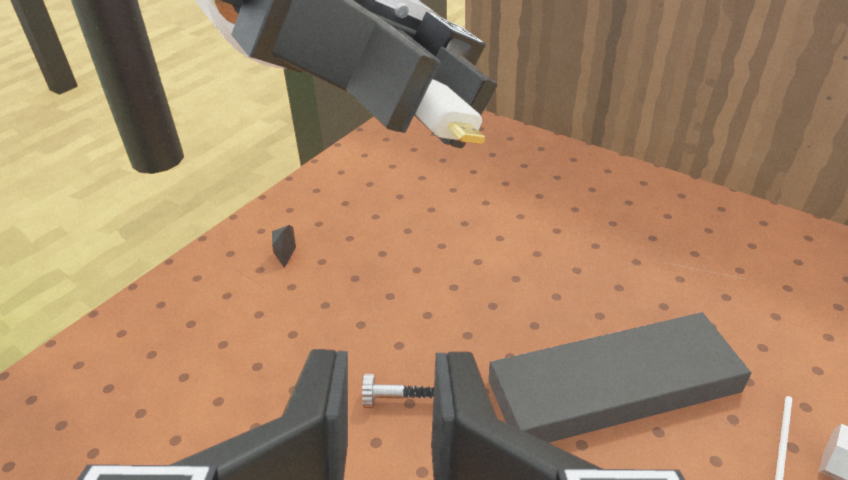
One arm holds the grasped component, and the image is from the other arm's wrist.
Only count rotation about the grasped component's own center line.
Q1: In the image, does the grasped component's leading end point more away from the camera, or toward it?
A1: Toward
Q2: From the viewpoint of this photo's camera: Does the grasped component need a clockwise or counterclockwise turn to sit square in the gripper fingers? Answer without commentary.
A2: Clockwise
